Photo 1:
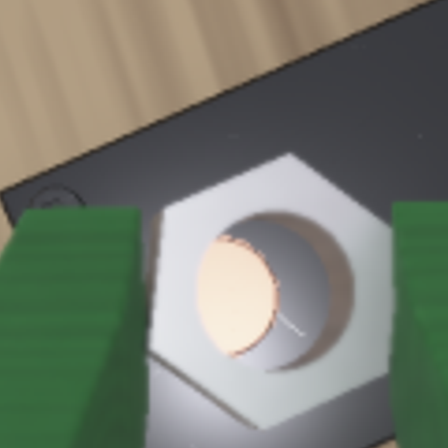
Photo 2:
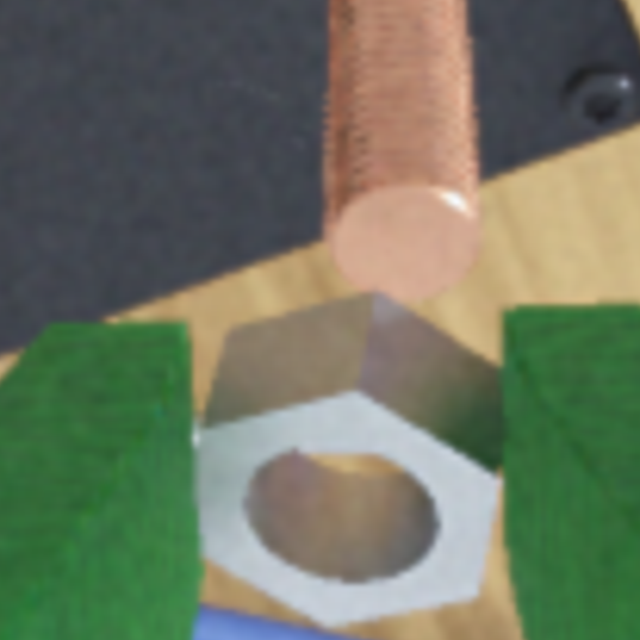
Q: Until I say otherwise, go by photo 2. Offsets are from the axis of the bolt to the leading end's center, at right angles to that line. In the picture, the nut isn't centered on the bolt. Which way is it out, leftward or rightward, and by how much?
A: Leftward, 3.3 mm

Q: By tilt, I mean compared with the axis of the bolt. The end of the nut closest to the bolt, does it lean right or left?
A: It leans right.

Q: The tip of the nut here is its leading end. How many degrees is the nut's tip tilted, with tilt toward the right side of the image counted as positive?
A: 8°
